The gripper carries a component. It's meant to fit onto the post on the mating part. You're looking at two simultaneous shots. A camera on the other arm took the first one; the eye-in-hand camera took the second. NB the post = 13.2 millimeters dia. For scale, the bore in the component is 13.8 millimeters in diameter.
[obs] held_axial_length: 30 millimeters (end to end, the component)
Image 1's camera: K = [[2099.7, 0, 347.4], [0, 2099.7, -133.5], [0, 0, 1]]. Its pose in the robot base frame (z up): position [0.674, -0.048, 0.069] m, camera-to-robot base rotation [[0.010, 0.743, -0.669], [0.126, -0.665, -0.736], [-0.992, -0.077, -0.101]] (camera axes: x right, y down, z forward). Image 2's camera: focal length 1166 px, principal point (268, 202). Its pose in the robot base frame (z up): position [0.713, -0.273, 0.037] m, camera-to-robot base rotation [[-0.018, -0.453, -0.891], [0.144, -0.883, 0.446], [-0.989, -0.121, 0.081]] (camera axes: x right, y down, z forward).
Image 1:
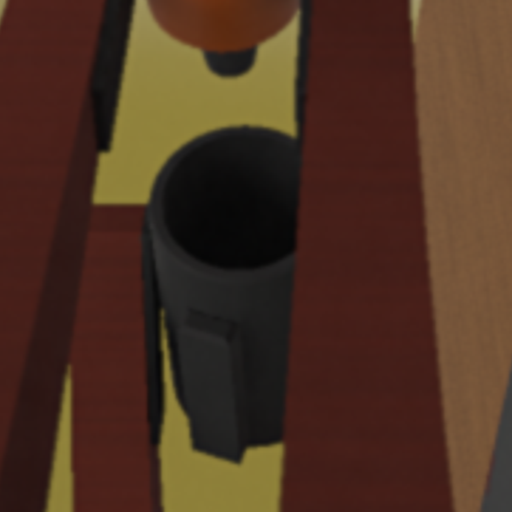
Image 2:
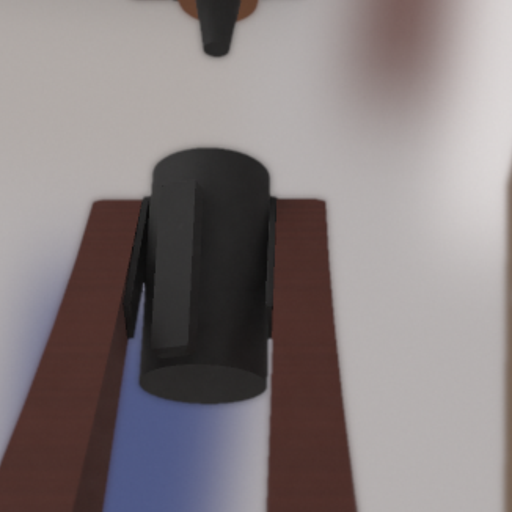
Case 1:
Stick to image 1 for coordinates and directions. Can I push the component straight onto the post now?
Yes. It's lined up and straight, so push it straight on.
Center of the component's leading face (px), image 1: (242, 200)
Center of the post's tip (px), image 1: (230, 57)
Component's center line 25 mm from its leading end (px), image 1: (253, 346)
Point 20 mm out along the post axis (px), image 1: (241, 198)
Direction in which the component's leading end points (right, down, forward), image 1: [-0.01, -0.67, -0.74]
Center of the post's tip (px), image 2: (216, 50)
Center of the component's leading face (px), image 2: (211, 174)
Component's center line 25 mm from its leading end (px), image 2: (204, 350)
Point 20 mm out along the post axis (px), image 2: (211, 173)
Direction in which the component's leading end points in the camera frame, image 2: [0.01, -0.89, 0.45]
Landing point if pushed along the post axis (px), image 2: (216, 50)
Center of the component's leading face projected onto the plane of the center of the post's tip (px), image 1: (230, 57)
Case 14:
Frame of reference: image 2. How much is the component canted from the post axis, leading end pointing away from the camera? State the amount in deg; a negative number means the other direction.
0
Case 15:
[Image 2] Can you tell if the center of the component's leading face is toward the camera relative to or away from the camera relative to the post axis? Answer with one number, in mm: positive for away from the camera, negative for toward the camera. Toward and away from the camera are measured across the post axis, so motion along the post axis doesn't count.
0.0
